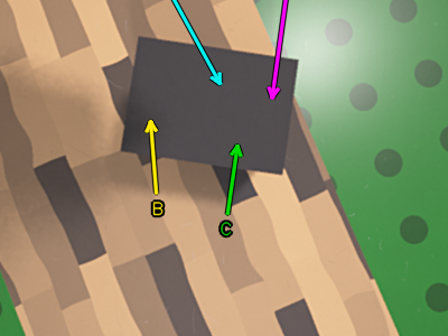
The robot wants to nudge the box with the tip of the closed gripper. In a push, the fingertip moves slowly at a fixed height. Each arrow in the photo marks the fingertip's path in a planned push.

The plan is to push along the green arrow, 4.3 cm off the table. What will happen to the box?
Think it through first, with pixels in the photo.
The push goes from [227, 213] to [237, 146].
In the photo, it goes mostly up.
The center of mass is at [210, 112].
The push's line passes right of the center of mass.
Pushing up, right of the center of mass, turns it counterclockwise.
Answer: It slides, and turns counterclockwise by about 10° (seen from above).
